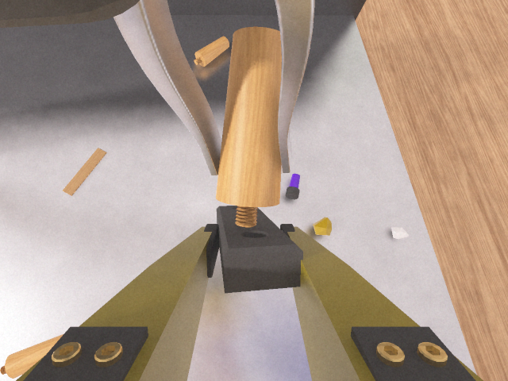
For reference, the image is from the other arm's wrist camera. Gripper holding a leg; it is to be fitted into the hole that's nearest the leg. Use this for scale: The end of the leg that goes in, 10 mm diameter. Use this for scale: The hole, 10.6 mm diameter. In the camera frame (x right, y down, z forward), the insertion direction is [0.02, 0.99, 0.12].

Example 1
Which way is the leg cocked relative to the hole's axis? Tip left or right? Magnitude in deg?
left, 5.5°
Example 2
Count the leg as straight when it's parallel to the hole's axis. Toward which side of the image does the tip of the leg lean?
Left
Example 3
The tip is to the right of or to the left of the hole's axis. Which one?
left
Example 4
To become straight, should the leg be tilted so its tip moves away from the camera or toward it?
It should be tilted so its tip moves toward the camera.
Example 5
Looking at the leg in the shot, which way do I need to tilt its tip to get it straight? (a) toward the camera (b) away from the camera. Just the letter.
a
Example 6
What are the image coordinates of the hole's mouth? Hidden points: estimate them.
(254, 234)
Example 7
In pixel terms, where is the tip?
(245, 224)
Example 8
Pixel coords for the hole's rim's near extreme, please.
(255, 237)
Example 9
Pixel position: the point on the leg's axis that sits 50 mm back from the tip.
(254, 110)
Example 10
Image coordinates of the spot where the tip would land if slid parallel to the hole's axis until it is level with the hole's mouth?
(246, 232)
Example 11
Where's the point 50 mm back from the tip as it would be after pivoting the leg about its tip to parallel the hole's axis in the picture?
(243, 111)
